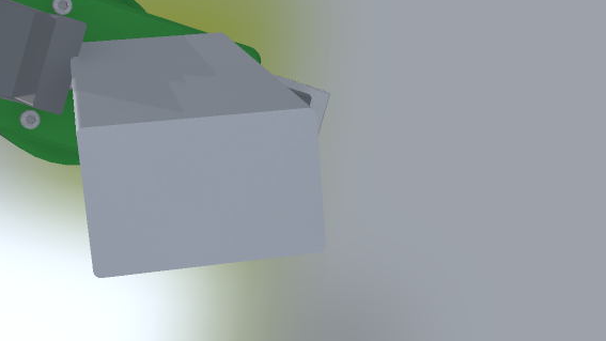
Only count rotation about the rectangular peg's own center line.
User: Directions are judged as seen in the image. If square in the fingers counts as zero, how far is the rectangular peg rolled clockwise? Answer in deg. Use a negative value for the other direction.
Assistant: -23
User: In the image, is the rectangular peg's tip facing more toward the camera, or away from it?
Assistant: toward
